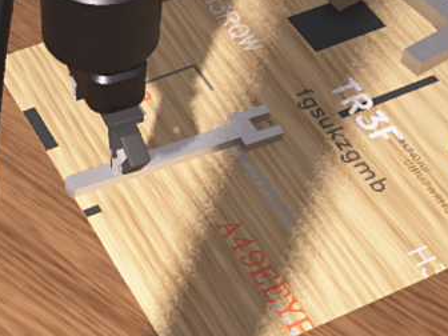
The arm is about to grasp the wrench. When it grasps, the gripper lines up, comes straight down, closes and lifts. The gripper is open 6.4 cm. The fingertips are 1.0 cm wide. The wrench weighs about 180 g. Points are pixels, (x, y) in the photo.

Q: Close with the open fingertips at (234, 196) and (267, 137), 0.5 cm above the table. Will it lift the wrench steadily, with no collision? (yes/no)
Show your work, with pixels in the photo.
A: Way in: a finger hits the wrench at (262, 132).
Answer: no
